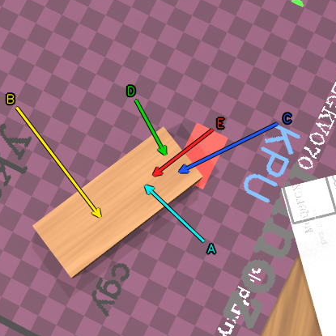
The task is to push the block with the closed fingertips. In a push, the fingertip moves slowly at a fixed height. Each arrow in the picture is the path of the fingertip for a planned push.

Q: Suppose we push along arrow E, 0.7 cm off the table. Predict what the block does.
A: It slides along with almost no turn.

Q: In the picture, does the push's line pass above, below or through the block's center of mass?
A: Through it

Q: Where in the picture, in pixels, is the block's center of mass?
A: [118, 202]

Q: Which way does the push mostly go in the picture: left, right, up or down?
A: left

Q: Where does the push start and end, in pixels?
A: From [211, 130] to [154, 174]
